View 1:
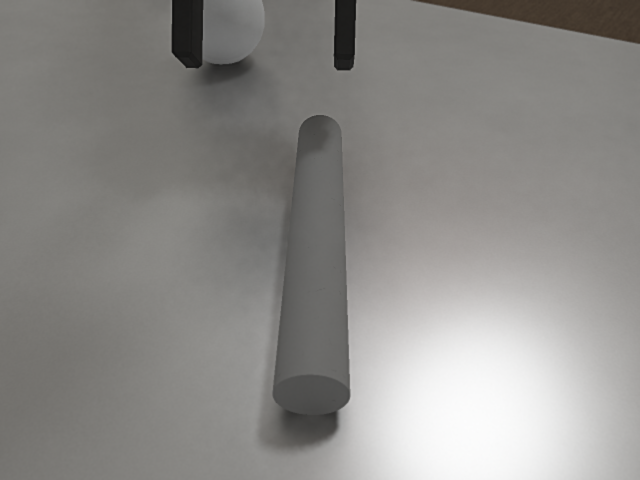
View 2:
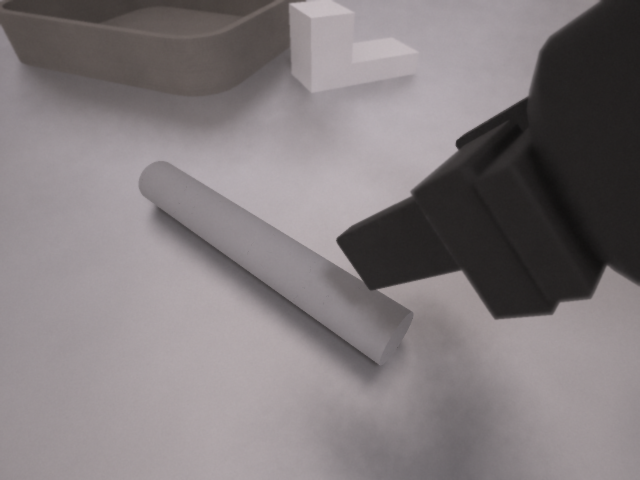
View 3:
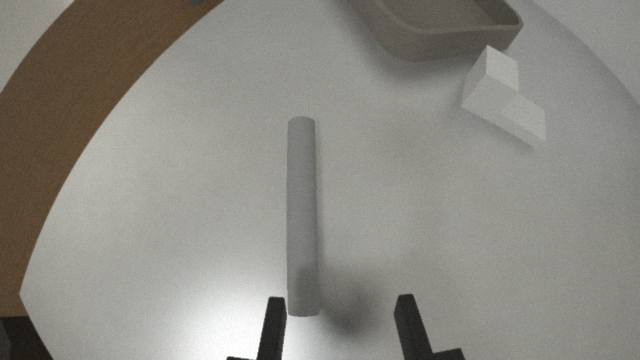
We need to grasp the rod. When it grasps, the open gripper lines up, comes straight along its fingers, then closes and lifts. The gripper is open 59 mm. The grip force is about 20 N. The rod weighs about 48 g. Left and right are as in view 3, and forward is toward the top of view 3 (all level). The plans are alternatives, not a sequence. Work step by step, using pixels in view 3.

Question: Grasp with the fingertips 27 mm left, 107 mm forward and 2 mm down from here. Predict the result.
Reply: Open fingertips: [250, 127] and [342, 126]
Their height above the table: 50 mm
Way in: clear.
Between the pads: nothing. They close 30 mm short of it.
Answer: The fingers miss it, and close on air.

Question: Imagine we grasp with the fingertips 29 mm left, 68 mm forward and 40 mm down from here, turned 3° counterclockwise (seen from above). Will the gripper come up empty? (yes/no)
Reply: Open fingertips: [256, 202] and [337, 198]
Their height above the table: 11 mm
Way in: clear.
The fingers overlap it by 21 mm from their tips.
Width at the pads: 21 mm
Once gripped, the pads press on it head-on.
Weight: about 48 g
Center of mass: [301, 212]
The pads can hold that.
Answer: no

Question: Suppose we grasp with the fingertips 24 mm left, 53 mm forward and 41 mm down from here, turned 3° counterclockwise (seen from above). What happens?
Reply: Open fingertips: [262, 222] and [344, 218]
Their height above the table: 10 mm
Way in: clear.
The fingers overlap it by 22 mm from their tips.
Width at the pads: 21 mm
Once gripped, the pads press on it head-on.
Weight: about 48 g
Center of mass: [301, 212]
The pads can hold that.
Answer: It's held firmly, and lifts cleanly.

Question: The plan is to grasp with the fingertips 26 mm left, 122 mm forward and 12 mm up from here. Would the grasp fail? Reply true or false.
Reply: Open fingertips: [249, 96] and [343, 94]
Their height above the table: 63 mm
Way in: clear.
Between the pads: nothing. They close 56 mm to the side of it.
Answer: true

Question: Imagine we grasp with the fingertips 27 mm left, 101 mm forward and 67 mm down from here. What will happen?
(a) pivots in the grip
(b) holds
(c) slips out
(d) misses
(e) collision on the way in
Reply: Open fingertips: [268, 170] and [337, 169]
Their height above the table: -15 mm
Way in: a finger hits the table at [341, 189].
Answer: e

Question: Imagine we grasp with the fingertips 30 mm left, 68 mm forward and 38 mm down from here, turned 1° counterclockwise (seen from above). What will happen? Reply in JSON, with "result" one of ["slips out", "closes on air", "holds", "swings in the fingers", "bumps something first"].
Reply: Open fingertips: [253, 200] and [335, 199]
Their height above the table: 14 mm
Way in: clear.
The fingers overlap it by 18 mm from their tips.
Width at the pads: 21 mm
Once gripped, the pads press on it head-on.
Weight: about 48 g
Center of mass: [301, 212]
The pads can hold that.
Answer: {"result": "holds"}

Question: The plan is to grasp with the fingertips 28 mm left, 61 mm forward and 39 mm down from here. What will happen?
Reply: Open fingertips: [256, 208] and [338, 209]
Their height above the table: 13 mm
Way in: clear.
The fingers overlap it by 19 mm from their tips.
Width at the pads: 21 mm
Once gripped, the pads press on it head-on.
Weight: about 48 g
Center of mass: [301, 212]
The pads can hold that.
Answer: It's held firmly, and lifts cleanly.

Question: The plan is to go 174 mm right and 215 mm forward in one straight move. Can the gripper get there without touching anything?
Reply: Path of the gripper's tip: [341, 305] to [505, 41]
Height above the table: 52 mm to 52 mm
After 190 mm, a finger hits the stepped block at [517, 91].
Answer: No
